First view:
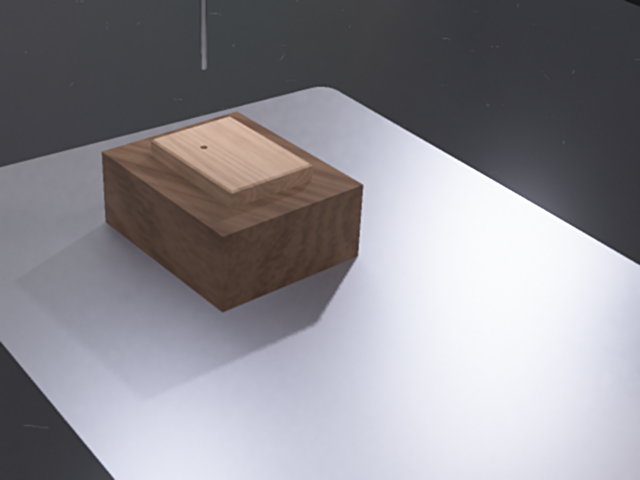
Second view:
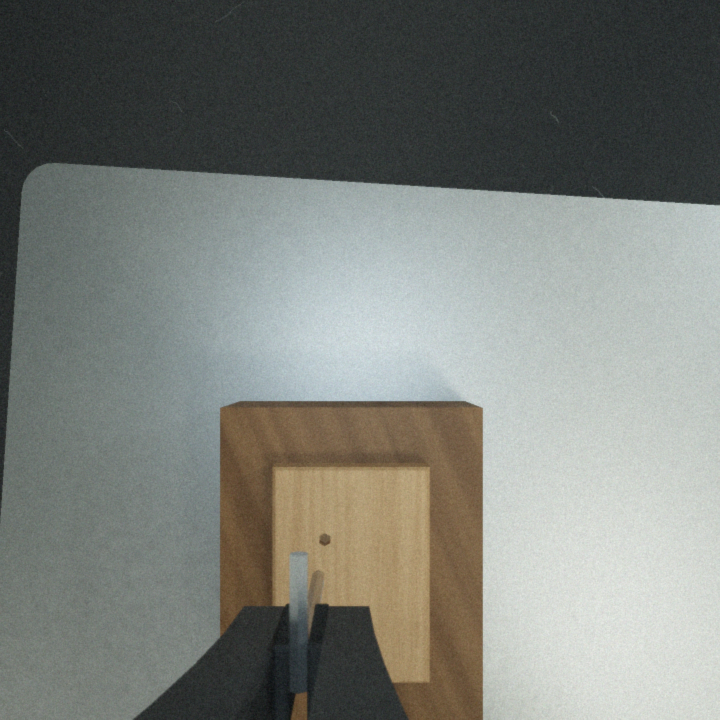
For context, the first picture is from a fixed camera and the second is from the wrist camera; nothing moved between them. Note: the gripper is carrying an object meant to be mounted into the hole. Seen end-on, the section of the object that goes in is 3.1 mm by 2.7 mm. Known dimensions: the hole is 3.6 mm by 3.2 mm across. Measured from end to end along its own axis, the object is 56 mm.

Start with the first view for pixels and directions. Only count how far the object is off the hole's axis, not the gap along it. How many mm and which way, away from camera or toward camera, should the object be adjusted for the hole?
0.6 mm toward the camera.
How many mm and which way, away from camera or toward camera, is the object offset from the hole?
0.6 mm away from the camera.
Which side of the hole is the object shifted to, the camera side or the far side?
The far side, 0.6 mm.
